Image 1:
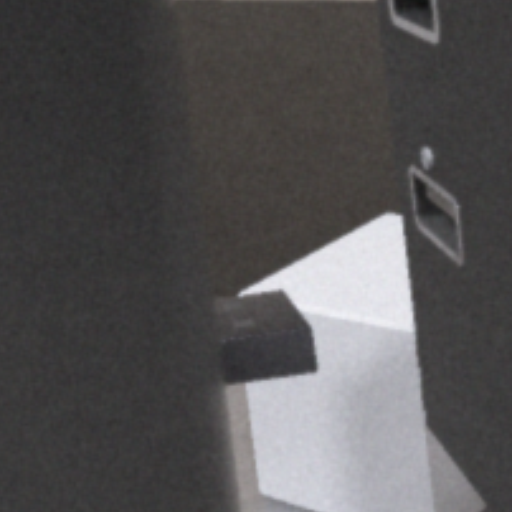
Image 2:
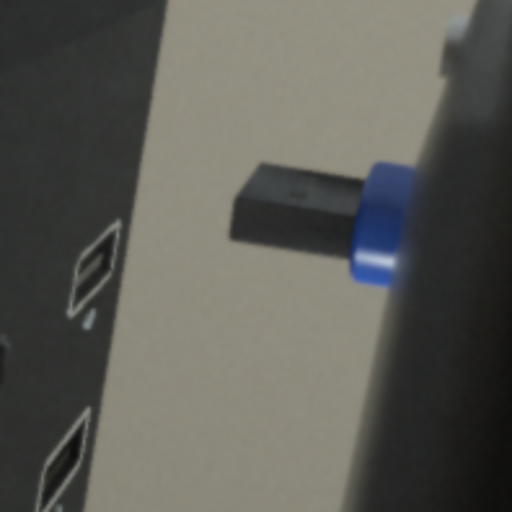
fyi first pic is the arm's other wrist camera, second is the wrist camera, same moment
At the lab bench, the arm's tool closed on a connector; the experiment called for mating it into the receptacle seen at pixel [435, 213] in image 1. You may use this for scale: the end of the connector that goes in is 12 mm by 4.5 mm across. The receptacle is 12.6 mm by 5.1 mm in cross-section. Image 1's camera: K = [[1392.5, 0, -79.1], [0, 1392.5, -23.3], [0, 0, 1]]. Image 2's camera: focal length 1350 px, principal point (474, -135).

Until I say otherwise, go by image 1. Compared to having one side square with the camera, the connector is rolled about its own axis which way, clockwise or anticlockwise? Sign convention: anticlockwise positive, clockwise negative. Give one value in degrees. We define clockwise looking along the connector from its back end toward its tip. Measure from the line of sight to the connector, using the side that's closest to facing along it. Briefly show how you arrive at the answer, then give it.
Across its tip, its midline runs from (297, 306) to (304, 351)
Square to the camera, that would run from (295, 304) to (305, 353)
So it's rolled about 20° clockwise
=> -20
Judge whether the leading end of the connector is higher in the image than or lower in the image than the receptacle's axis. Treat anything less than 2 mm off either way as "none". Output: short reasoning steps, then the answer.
Tip at (300, 328), receptacle at (435, 213)
Gap along the axis ≈ 13.8 mm
Pushed straight in, it lands at (446, 310)
Its miss has a component of 97.9 px toward the bottom of the picture
Scale that way ≈ 10.94 px/mm
Offset = 97.9 / 10.94 = 8.9 mm
=> lower
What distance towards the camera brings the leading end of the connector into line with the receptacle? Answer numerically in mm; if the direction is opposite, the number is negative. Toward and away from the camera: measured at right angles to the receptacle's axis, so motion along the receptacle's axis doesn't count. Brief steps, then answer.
Image 1: tip at (300, 328), receptacle at (435, 213)
Image 2: tip at (244, 199), receptacle at (95, 266)
Let g be the gap along the axis, d the offset away from image 1's camera, and s the offset downward in image 1
s ≈ 9.0 mm
In image 1 it looks 14.0 mm out along the axis: 0.96 g + 0.27 d - 0.01 s = 14.0
In image 2 it looks -8.8 mm across the axis (down is positive): -0.65 d - 0.76 s = -8.8
Solving: g = 13.8 mm, d = 3.0 mm
=> 3.0
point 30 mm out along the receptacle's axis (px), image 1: (118, 255)
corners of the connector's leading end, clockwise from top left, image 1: (283, 287), (312, 325), (319, 373), (290, 331)
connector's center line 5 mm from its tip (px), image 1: (248, 336)
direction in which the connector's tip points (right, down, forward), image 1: [0.99, -0.16, -0.05]
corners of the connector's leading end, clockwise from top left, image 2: (259, 161), (253, 202), (227, 241), (233, 196)
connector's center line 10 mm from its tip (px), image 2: (342, 215)
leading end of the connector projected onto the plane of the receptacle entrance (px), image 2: (110, 175)
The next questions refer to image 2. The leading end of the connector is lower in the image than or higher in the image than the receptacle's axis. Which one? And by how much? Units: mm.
8.9 mm higher
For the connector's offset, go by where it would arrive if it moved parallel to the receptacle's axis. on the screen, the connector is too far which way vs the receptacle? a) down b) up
b
